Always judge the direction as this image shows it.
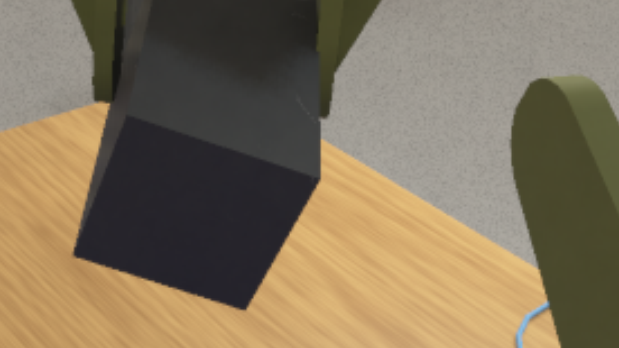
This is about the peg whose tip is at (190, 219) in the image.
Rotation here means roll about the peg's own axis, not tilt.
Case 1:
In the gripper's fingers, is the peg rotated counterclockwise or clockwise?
Clockwise
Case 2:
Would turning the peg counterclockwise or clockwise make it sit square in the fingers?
Counterclockwise
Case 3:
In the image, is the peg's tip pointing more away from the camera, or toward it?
Toward
